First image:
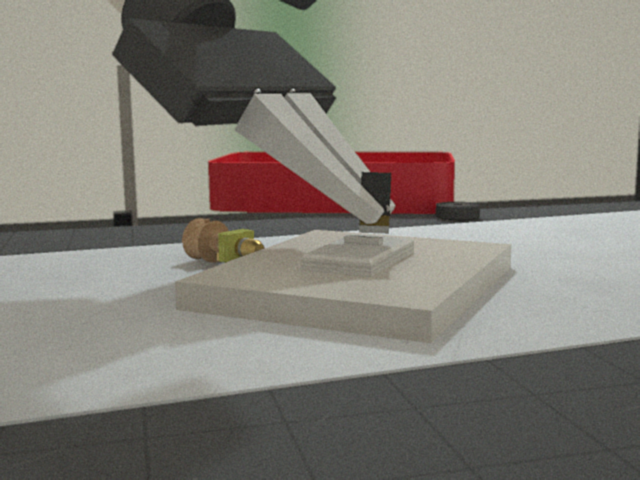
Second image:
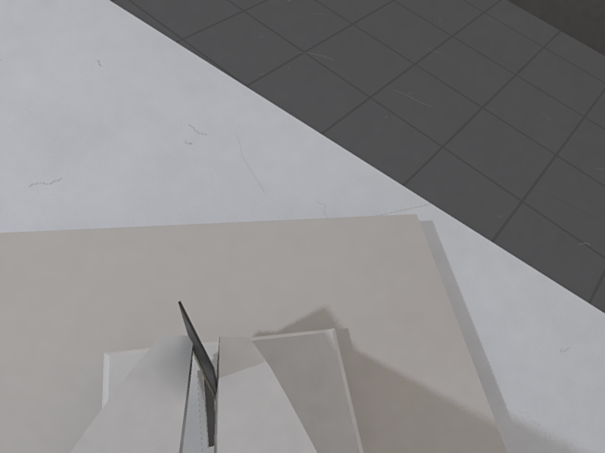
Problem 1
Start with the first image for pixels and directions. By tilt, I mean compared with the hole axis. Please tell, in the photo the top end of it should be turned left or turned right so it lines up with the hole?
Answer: left

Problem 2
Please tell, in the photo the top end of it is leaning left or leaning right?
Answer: right

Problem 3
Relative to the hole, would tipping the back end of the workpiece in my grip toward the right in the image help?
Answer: No

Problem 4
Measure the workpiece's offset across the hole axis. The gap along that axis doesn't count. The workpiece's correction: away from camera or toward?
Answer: Away from the camera.

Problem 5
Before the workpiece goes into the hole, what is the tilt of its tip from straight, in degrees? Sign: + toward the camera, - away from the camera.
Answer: +6°

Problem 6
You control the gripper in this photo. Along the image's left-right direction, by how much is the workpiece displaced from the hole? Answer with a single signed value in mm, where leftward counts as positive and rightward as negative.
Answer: -5.8 mm

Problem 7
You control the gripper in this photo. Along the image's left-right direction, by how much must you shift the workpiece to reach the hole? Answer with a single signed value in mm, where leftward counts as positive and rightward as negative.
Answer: +5.8 mm
